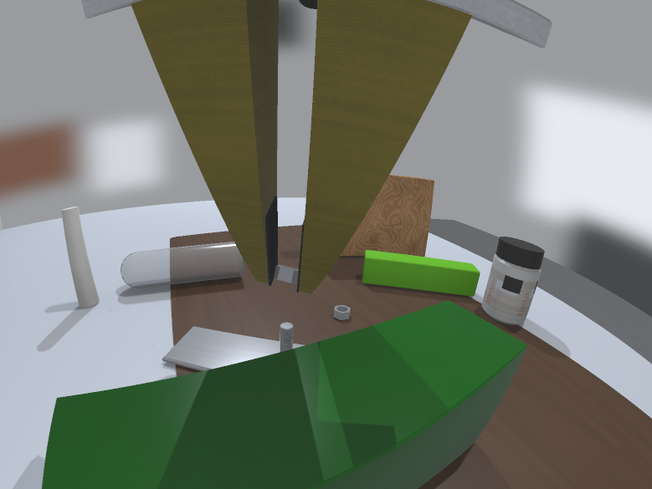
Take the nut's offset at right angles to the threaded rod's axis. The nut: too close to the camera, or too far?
Too close

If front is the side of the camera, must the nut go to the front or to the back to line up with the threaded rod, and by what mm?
To the back, 2 mm.

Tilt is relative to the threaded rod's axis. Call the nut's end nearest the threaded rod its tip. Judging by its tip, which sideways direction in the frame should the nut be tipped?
Right

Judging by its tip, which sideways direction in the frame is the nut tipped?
Left

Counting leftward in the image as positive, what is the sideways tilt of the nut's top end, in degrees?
-12.6°

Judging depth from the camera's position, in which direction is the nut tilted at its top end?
Away from the camera's position

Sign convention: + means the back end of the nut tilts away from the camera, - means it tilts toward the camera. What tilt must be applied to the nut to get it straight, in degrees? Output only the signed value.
-15.3
